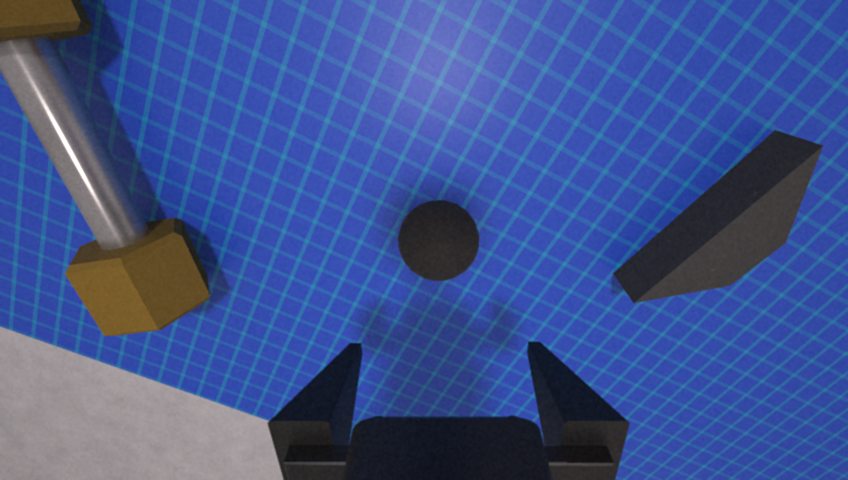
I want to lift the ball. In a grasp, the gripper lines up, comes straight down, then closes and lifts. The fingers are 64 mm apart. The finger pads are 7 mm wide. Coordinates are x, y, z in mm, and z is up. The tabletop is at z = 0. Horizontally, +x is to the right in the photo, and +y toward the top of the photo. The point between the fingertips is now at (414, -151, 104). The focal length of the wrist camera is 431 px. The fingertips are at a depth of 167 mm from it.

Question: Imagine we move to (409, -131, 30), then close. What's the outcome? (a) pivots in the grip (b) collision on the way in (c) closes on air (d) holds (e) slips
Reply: e
